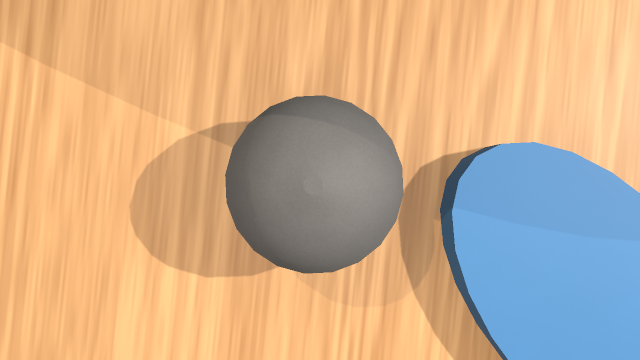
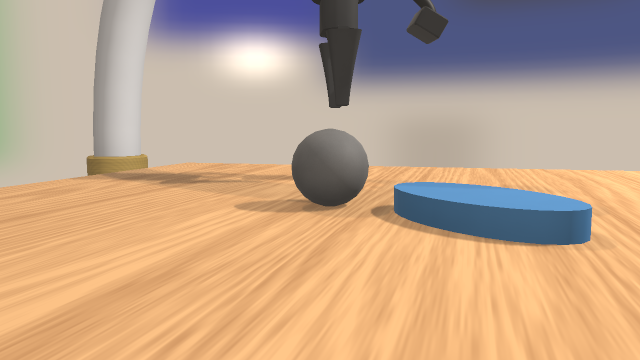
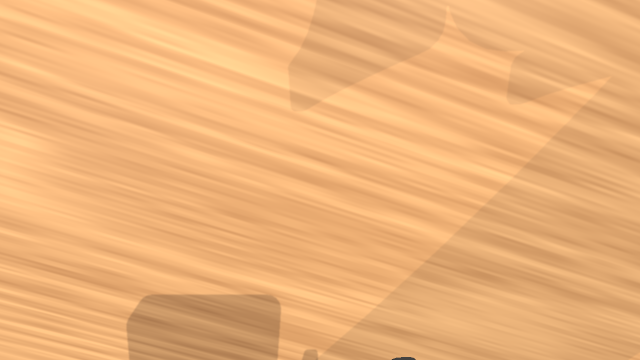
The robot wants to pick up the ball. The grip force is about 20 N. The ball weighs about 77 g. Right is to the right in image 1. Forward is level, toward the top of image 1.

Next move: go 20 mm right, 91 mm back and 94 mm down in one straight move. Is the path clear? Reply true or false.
false
